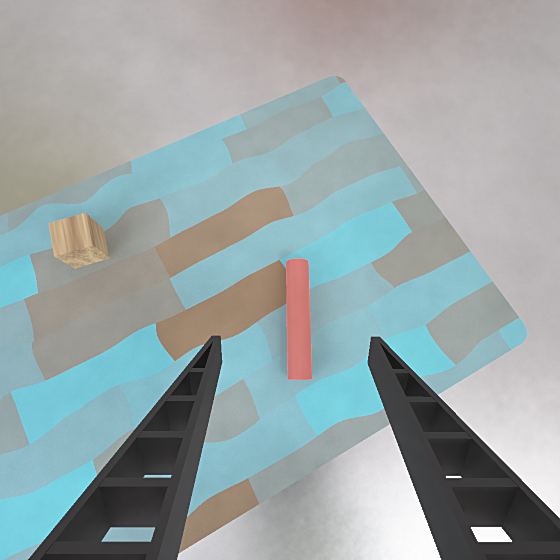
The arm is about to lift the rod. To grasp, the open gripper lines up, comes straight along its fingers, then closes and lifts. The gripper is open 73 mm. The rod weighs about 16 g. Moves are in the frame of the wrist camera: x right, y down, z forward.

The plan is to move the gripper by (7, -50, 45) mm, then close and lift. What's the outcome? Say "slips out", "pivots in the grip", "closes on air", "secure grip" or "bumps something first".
closes on air

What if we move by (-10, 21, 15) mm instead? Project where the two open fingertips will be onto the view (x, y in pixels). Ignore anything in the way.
(207, 382) and (343, 383)

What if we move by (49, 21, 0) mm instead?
(321, 391) and (468, 391)

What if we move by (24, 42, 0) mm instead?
(270, 433) and (417, 433)

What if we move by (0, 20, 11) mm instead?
(224, 383) and (363, 384)

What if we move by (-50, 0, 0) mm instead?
(120, 349) and (268, 350)

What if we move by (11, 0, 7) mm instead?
(245, 346) and (386, 347)

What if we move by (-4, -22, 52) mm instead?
(228, 298) and (342, 299)

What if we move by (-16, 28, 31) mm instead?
(202, 386) and (327, 387)
